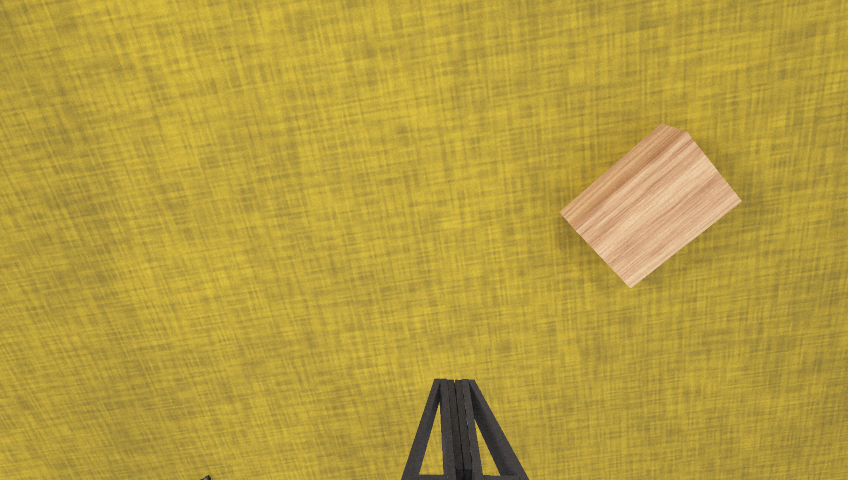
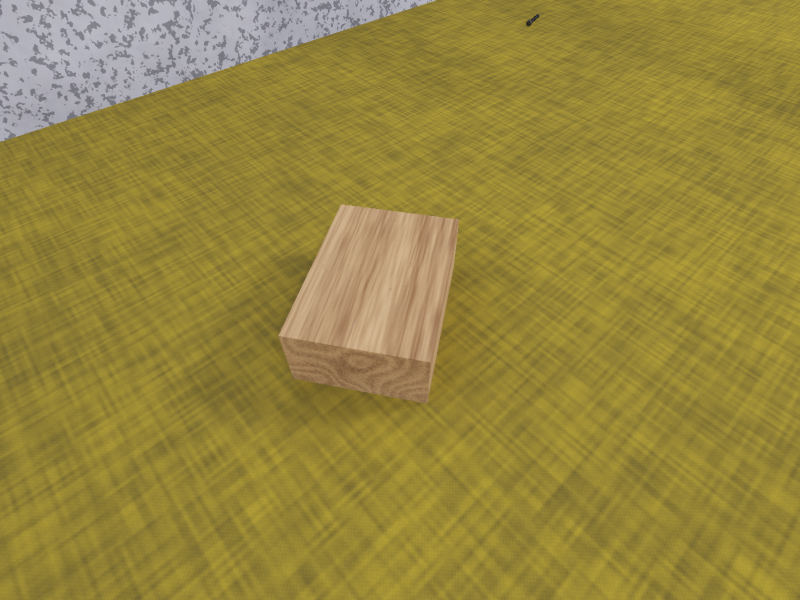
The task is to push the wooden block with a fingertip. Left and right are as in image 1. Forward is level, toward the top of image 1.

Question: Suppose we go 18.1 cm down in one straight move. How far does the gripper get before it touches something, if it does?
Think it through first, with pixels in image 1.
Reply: Path of the gripper's tip: [453, 389] to [433, 186]
Height above the table: 16.7 cm to -1.4 cm
After 16.7 cm, a finger hits the table at [433, 188].
Answer: About 16.7 cm
